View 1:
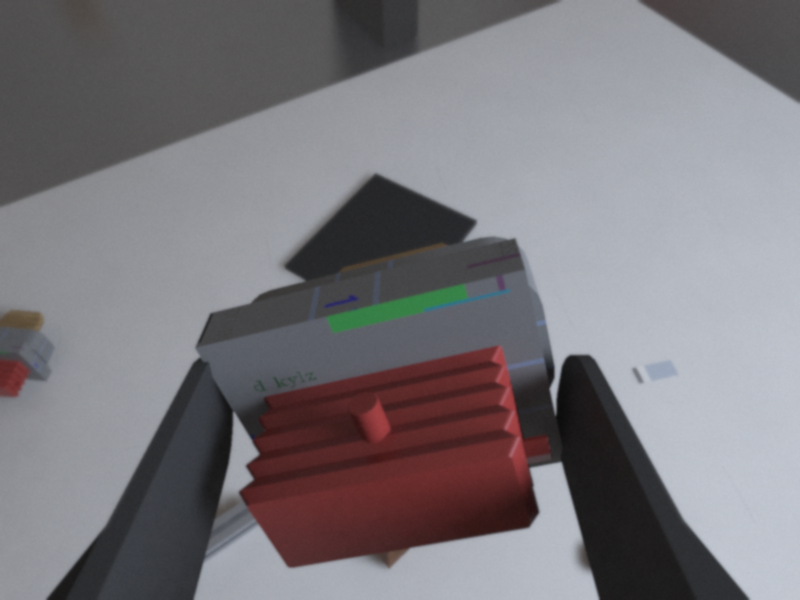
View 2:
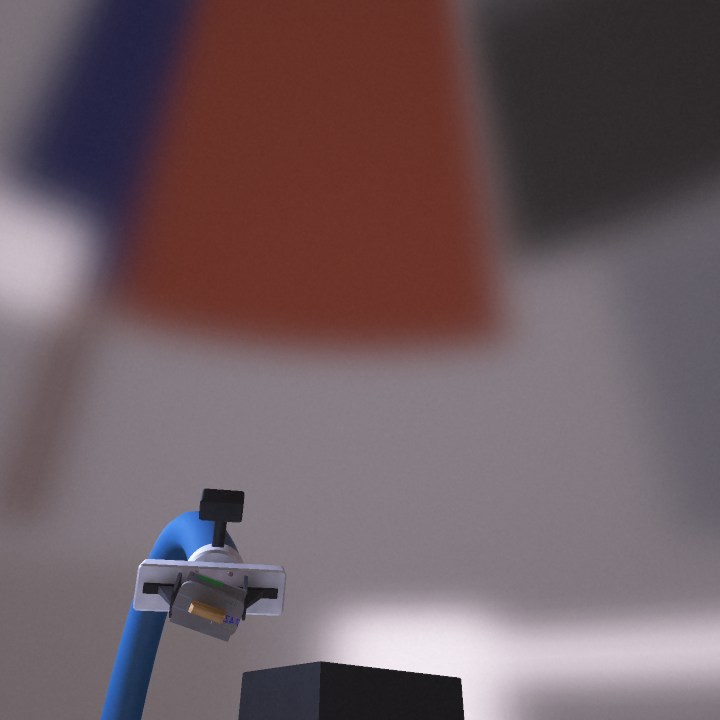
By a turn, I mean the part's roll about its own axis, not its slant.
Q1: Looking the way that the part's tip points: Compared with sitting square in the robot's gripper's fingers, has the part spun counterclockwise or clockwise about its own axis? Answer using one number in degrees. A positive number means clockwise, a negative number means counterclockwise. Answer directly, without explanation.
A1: -16
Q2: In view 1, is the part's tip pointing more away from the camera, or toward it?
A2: Away
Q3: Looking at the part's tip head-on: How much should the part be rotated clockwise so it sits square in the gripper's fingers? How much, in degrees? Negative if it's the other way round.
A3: -16
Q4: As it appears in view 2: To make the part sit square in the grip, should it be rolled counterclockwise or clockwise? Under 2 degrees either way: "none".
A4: Counterclockwise
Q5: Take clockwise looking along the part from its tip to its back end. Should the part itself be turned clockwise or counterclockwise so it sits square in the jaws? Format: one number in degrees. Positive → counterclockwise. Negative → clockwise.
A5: +16
